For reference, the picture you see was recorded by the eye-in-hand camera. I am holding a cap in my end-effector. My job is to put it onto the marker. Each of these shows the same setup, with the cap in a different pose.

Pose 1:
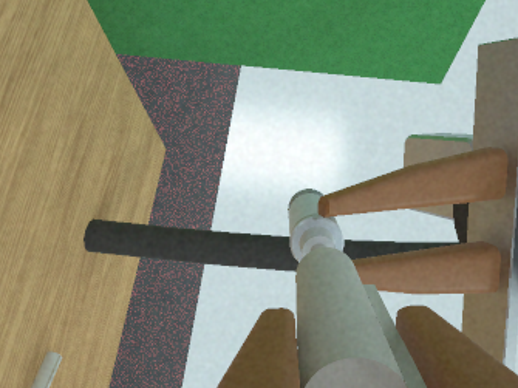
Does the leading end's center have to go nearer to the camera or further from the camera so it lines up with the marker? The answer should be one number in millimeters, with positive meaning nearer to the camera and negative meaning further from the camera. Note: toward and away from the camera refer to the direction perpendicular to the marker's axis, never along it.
-2.5
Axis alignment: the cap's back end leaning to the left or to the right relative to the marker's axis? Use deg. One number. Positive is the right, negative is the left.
-0.5
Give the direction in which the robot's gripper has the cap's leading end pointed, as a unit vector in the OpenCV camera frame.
[0.02, -0.14, 0.99]

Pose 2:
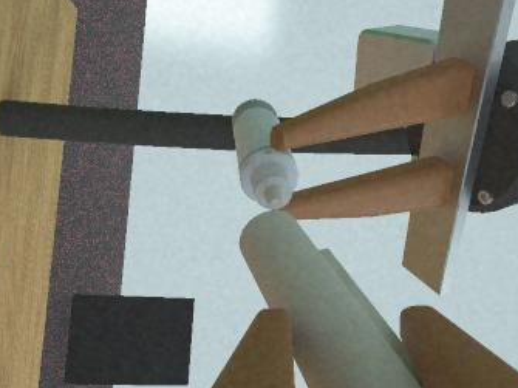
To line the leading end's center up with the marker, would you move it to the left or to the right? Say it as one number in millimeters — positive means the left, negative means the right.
-3.4
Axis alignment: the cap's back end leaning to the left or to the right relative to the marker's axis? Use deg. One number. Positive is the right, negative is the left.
+12.2
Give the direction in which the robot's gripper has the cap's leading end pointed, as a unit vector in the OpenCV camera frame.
[-0.35, -0.44, 0.82]
